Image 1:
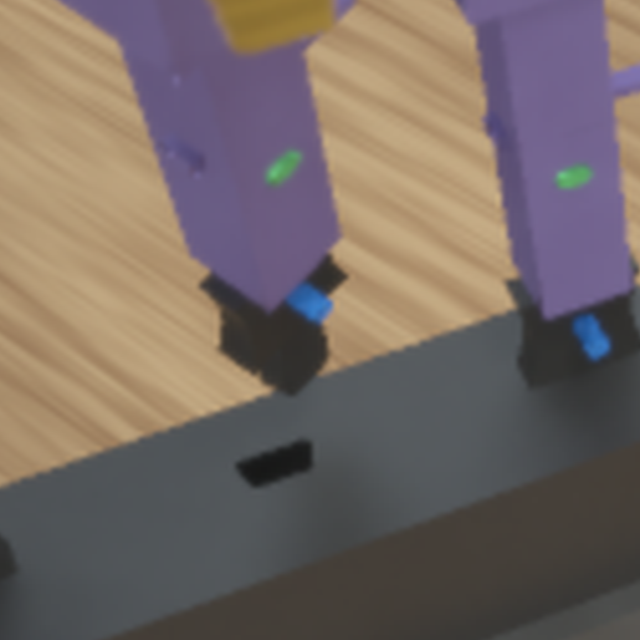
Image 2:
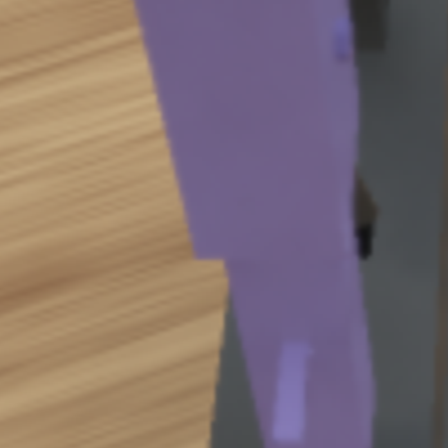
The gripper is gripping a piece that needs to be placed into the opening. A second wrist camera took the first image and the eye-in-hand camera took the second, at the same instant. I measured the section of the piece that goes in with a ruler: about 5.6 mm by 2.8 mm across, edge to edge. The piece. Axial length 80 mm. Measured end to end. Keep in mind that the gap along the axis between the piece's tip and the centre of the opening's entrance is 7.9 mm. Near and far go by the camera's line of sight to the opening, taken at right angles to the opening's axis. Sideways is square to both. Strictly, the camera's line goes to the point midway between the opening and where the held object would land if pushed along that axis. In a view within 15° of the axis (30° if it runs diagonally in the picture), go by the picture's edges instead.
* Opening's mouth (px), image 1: (277, 464)
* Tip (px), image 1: (300, 374)
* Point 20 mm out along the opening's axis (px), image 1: (222, 290)
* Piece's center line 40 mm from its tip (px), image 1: (220, 76)
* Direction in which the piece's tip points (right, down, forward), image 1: [-0.10, 0.42, 0.90]
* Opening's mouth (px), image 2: (354, 230)
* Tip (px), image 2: (357, 210)
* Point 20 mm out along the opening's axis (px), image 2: (335, 79)
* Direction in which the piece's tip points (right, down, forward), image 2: [0.26, 0.62, 0.74]
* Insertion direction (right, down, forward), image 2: [0.00, 0.63, 0.78]
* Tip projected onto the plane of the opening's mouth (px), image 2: (364, 265)
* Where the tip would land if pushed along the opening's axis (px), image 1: (319, 439)
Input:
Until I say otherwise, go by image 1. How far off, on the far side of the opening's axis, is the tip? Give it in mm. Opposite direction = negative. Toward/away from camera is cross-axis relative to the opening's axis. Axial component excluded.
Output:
+1
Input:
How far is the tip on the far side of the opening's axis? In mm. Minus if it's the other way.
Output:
+1
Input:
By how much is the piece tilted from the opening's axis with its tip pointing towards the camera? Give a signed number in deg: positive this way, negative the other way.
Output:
-15
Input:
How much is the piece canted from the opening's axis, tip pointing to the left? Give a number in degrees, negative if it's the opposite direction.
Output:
0
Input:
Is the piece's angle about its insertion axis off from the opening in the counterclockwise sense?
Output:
Yes.
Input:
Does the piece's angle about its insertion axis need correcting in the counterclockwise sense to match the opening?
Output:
No.
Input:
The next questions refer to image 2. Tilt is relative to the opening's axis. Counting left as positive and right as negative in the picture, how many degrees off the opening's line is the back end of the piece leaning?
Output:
15°
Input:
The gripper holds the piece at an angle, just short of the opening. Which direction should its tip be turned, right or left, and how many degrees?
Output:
Left, 15 degrees
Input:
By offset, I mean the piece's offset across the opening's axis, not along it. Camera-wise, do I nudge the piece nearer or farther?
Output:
farther
